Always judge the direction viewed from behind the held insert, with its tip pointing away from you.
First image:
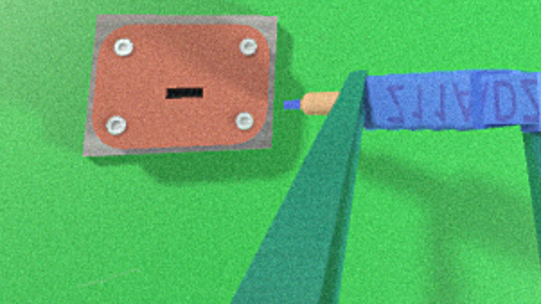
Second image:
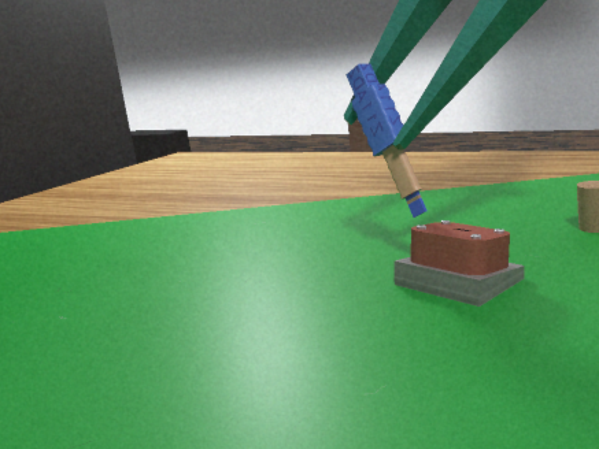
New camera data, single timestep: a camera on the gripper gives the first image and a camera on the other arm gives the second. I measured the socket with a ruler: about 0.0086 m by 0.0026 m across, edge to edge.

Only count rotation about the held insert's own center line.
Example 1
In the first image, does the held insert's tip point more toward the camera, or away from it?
Away
